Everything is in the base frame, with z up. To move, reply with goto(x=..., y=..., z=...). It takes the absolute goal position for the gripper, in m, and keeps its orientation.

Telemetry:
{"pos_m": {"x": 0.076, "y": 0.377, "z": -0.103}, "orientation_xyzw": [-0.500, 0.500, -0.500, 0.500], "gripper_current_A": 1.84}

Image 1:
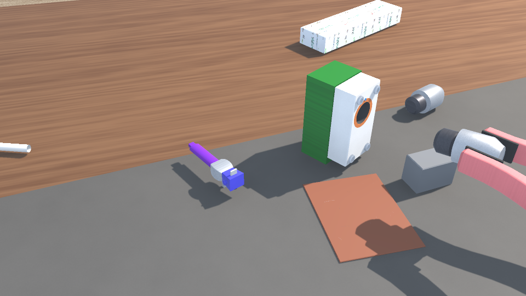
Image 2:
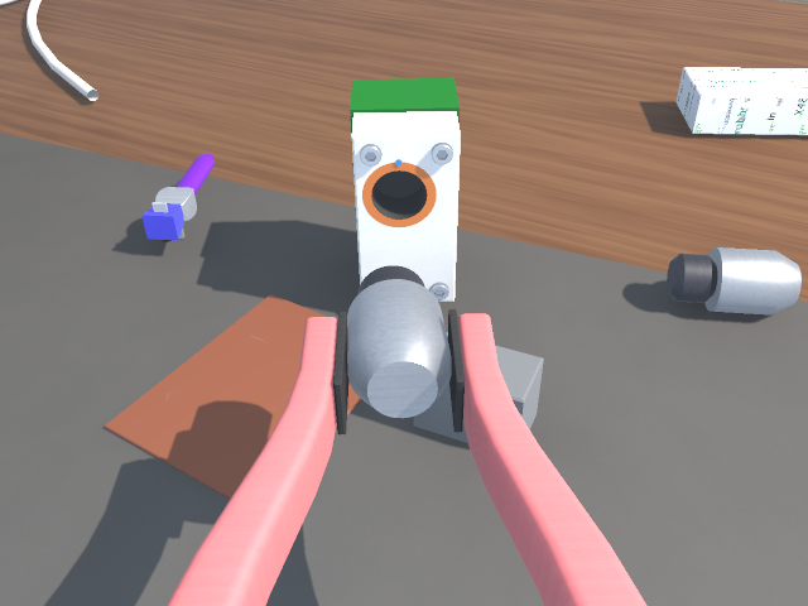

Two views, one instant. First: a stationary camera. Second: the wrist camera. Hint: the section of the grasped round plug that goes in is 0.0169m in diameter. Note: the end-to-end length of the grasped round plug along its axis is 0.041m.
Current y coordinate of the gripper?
0.377 m
